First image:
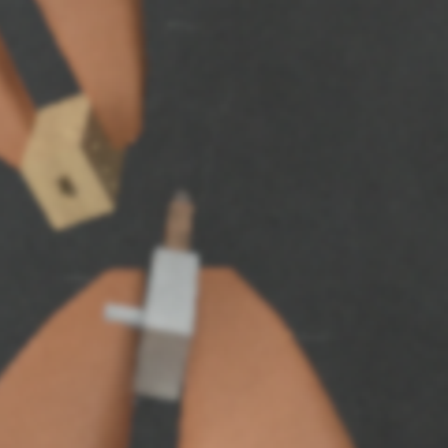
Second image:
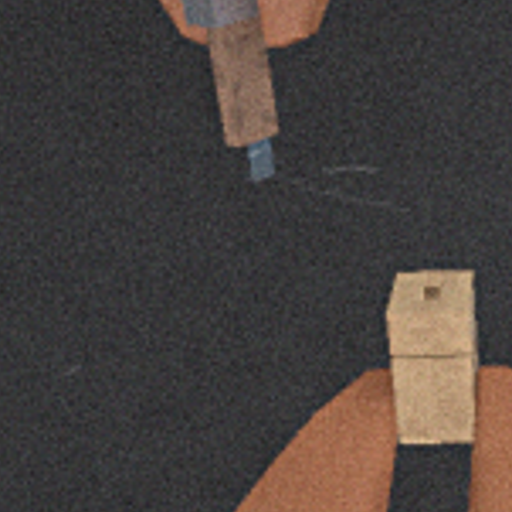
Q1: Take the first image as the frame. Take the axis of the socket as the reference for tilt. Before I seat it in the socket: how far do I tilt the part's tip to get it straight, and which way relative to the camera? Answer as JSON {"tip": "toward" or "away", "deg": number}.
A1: {"tip": "toward", "deg": 2}

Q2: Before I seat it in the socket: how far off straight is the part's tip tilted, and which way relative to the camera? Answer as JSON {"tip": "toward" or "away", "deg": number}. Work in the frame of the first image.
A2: {"tip": "away", "deg": 2}

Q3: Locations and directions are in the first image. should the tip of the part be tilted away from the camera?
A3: no

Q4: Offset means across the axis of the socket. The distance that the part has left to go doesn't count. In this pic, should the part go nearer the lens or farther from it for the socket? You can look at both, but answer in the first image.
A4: Farther

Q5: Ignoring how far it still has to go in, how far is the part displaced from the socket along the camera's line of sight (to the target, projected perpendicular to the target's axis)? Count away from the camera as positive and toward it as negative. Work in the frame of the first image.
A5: -14.2 mm

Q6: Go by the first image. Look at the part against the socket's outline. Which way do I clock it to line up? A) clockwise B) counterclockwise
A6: B

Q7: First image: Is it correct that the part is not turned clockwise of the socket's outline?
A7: No

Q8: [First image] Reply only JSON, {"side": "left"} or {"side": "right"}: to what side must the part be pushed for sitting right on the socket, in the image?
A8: {"side": "left"}
